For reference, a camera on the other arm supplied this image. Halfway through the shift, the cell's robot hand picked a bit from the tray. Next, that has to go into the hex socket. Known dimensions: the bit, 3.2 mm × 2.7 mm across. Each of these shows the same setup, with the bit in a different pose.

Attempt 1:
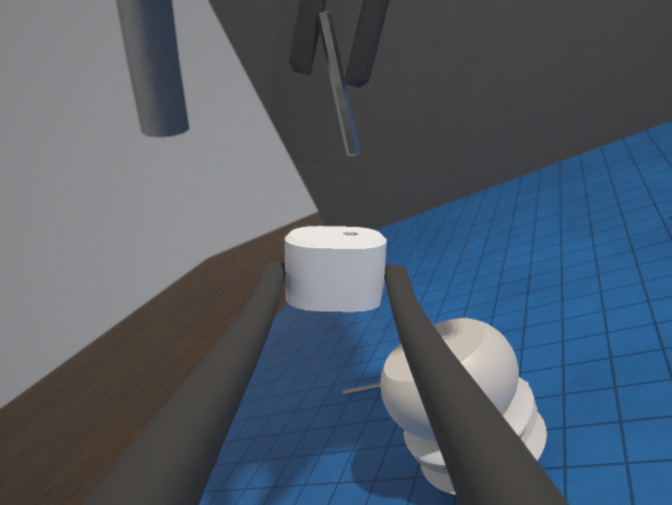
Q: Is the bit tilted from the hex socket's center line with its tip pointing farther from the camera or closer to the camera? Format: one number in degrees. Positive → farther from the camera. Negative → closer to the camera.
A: 0

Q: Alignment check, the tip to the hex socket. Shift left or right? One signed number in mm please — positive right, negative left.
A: -0.2

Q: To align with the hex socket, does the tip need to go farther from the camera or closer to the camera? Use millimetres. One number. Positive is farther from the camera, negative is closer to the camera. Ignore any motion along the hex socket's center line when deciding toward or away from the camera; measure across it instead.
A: -4.8

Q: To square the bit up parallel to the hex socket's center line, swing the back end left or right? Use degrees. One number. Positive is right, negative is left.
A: 14

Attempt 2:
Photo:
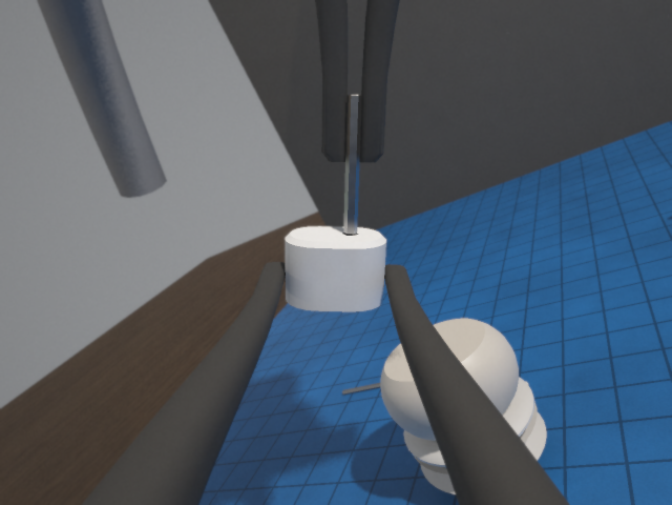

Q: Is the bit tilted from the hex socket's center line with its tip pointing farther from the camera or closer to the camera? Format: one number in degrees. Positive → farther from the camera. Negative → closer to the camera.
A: 0

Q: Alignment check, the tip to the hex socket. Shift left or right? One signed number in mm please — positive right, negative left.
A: 0.0

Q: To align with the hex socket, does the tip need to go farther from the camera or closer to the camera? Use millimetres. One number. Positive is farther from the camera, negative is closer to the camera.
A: 0.0

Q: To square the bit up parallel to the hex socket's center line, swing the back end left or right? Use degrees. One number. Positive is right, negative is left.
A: 0

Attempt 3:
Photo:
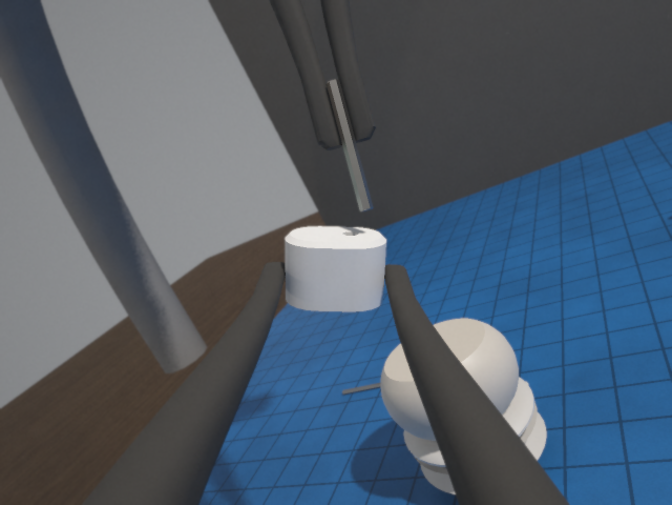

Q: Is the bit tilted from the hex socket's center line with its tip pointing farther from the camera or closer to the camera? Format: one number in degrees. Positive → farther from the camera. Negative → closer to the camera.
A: -18

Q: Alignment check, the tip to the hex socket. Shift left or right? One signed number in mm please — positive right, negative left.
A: -3.6

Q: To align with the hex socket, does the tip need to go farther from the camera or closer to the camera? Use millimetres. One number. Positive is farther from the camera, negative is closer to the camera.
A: 0.4

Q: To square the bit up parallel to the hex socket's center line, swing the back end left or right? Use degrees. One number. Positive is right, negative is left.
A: 17

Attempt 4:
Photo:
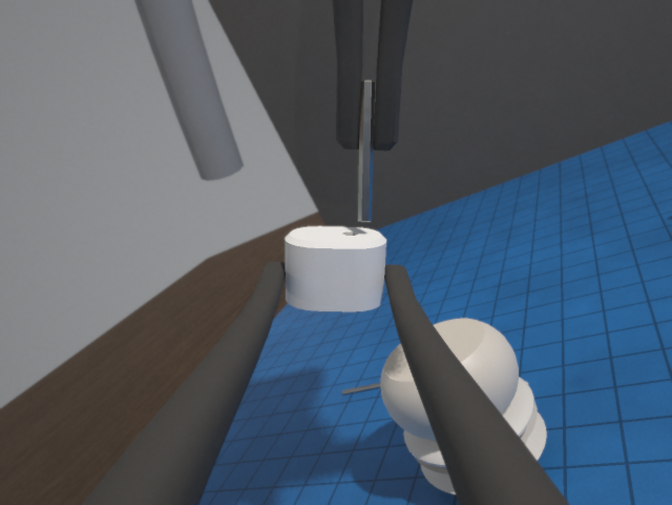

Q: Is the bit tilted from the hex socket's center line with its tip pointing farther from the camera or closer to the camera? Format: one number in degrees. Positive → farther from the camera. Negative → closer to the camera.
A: -4

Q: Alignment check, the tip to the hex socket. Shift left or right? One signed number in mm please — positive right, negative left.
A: -3.2

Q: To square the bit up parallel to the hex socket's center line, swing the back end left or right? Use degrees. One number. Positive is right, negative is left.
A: 1

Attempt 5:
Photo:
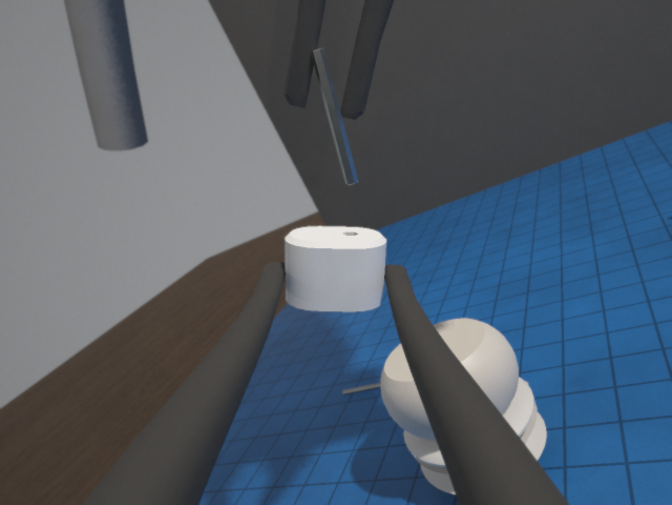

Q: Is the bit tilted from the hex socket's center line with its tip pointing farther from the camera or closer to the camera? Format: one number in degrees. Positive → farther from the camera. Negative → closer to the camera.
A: 2

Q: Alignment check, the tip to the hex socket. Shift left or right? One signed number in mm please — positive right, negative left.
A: -0.1

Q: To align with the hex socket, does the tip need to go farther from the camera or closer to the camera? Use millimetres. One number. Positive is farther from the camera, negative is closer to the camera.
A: -6.6

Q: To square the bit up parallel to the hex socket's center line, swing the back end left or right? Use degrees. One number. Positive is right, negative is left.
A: 16

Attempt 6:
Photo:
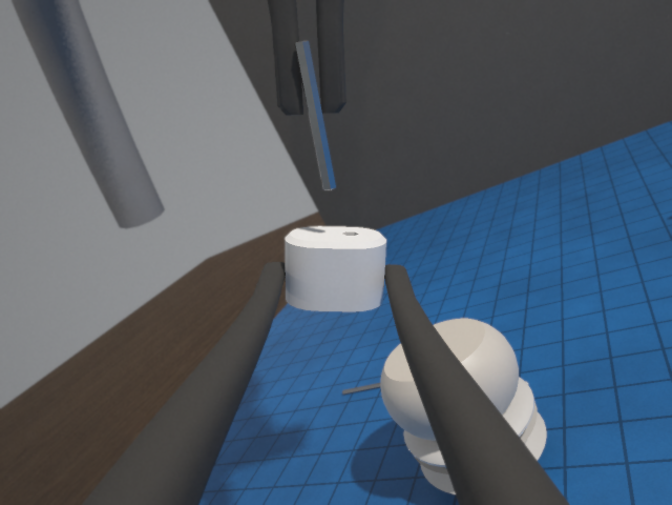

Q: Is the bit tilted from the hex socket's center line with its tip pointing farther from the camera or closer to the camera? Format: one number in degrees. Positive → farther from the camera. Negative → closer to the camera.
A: 2

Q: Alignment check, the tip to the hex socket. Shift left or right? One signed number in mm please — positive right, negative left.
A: 5.0

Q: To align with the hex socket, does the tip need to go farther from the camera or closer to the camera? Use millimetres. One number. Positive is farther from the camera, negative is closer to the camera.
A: 2.3

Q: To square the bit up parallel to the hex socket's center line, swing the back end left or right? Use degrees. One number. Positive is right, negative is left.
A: 12

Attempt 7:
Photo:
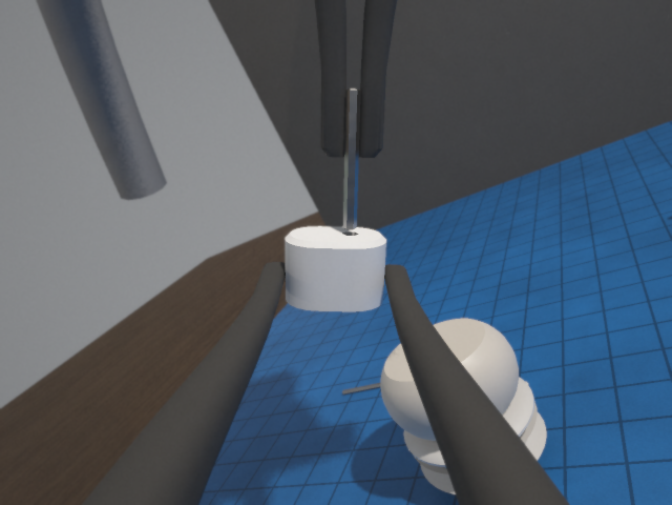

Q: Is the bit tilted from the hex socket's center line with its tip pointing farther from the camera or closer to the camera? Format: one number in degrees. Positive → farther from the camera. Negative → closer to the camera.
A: 0

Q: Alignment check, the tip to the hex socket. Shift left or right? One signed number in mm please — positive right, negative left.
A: 0.2

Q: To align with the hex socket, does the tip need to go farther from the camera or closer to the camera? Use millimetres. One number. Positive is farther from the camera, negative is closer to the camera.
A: 0.0

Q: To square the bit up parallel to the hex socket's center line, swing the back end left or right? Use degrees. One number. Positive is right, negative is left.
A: 0

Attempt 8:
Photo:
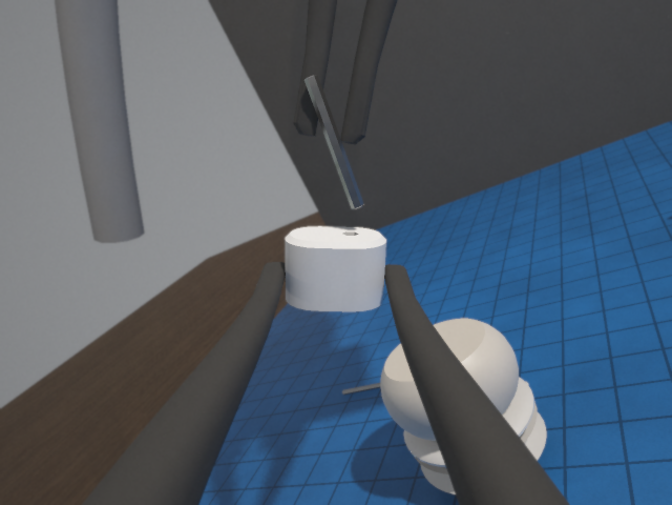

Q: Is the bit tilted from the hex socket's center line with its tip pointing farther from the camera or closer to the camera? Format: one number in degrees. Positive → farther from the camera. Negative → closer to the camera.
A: 0

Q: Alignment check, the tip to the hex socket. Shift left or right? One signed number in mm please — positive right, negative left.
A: -1.6

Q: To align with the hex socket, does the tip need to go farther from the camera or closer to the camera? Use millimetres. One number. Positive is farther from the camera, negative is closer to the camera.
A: -2.4

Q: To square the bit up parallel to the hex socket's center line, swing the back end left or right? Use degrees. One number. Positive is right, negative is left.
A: 22
